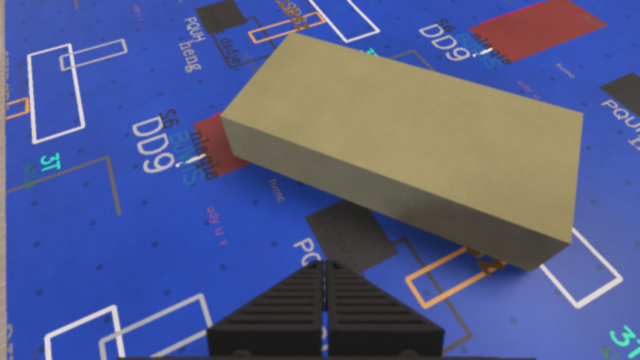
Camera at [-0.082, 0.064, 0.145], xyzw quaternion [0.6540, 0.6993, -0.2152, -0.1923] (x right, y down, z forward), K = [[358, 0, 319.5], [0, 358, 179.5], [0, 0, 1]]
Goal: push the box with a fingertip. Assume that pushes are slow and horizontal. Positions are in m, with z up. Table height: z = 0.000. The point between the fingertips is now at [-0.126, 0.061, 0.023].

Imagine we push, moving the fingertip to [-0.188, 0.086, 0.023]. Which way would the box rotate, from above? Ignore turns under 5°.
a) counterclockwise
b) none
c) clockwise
b
